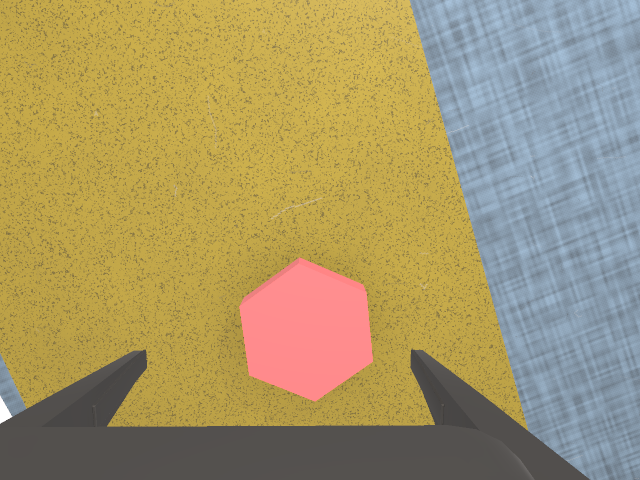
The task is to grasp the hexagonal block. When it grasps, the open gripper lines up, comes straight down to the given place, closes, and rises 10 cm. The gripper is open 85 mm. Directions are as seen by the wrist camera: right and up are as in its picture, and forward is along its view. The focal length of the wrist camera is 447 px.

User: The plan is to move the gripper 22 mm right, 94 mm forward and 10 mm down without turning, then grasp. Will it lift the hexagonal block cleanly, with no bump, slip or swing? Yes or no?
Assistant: No

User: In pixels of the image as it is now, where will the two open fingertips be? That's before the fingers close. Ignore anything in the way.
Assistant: (256, 330) and (416, 330)

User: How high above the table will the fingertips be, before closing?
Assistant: 7 mm

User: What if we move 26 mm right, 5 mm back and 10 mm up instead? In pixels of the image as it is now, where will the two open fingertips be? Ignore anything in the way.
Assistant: (224, 330) and (496, 330)

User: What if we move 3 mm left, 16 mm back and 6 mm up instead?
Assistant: (115, 353) and (412, 353)
